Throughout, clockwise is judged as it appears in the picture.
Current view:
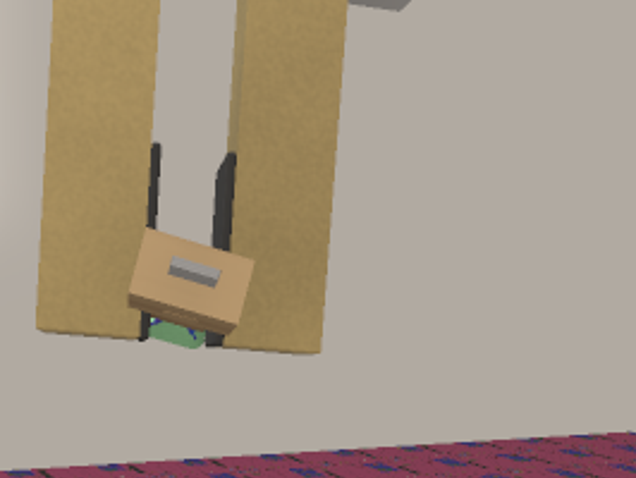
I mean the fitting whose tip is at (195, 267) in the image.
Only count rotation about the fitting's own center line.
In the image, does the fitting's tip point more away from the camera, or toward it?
Toward
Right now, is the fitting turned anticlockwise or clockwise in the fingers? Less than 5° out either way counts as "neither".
Clockwise
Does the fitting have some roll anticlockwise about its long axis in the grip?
No
